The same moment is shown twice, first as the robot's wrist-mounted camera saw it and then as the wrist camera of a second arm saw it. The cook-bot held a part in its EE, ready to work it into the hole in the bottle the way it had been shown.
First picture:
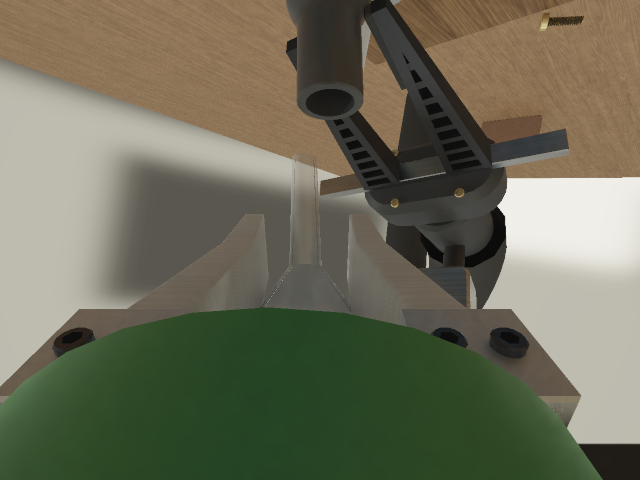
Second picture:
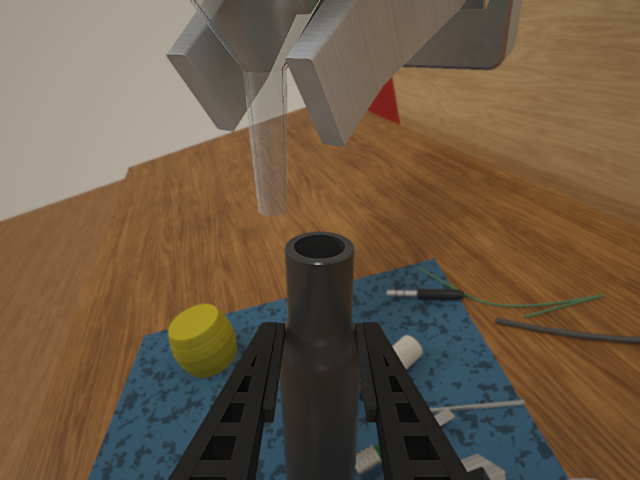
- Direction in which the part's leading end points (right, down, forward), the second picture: [0.01, 0.88, 0.47]
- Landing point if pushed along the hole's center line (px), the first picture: (304, 120)
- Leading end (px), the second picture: (273, 210)
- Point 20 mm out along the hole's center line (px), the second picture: (319, 174)
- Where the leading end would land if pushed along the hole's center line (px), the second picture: (276, 253)
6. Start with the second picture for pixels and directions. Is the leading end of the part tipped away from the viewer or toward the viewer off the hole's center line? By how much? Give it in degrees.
Away, 1°
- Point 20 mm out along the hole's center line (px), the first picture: (330, 171)
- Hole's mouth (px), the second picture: (319, 246)
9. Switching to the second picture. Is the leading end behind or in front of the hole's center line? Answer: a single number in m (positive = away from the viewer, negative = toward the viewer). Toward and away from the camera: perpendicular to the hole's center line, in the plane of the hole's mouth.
-0.003
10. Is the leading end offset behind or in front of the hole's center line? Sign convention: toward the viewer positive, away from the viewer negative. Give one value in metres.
0.003
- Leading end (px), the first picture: (304, 157)
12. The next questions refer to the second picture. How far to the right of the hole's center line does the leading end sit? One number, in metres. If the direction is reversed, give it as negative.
-0.011
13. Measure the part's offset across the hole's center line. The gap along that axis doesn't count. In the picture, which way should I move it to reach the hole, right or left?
right
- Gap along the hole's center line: 0.012 m
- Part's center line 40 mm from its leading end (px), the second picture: (262, 28)
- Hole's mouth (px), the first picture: (330, 103)
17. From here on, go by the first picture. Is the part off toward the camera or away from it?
away
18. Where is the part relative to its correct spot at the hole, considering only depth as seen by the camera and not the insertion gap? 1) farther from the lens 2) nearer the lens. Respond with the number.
1
